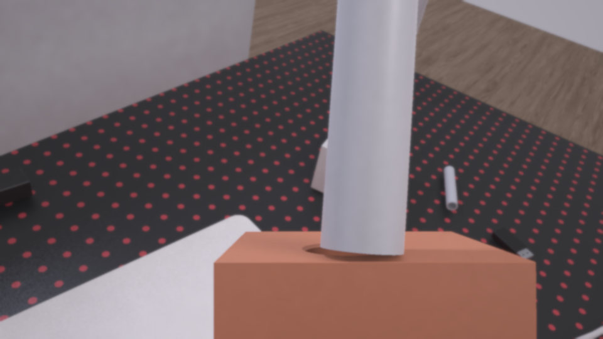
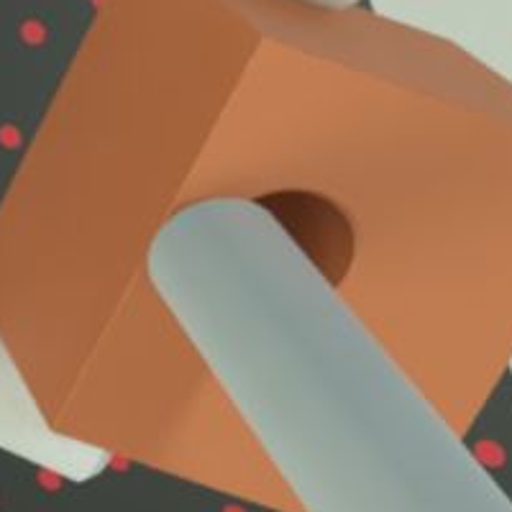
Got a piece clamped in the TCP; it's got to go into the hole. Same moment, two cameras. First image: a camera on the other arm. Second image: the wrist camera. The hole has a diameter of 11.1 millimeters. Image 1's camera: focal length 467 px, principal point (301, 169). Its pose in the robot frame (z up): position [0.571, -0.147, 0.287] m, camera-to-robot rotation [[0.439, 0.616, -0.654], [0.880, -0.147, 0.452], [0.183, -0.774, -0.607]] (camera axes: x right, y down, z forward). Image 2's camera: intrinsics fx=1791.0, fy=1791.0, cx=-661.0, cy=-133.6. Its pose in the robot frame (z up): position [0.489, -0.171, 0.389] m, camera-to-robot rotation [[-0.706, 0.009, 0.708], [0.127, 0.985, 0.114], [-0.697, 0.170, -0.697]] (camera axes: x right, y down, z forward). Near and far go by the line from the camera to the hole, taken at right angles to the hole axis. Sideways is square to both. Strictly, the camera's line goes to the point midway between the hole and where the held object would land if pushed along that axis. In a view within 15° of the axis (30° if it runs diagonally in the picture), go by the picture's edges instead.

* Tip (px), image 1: (361, 249)
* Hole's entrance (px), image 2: (286, 255)
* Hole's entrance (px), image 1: (344, 248)
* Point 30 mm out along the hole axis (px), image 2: (487, 478)
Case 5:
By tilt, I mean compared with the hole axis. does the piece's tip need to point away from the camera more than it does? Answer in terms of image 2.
yes
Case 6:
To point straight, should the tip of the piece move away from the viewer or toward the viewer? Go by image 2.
away
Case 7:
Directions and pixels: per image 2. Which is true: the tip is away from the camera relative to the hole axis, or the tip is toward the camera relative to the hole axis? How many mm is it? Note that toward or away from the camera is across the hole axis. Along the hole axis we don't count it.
Toward, 4.1 mm
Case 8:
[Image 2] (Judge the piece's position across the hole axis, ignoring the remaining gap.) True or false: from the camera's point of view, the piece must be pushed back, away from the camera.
True
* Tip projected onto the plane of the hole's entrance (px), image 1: (361, 255)
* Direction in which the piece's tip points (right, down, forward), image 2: [0.03, -0.37, 0.93]
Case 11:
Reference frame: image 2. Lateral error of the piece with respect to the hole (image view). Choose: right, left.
Left
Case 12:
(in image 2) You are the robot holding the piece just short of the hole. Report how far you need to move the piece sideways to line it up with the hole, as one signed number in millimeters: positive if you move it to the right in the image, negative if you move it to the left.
+4.2 mm
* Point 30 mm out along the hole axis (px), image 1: (343, 36)
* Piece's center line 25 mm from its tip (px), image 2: (372, 463)
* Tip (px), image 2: (215, 254)
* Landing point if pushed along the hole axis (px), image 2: (212, 250)
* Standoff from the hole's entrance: 0.7 mm
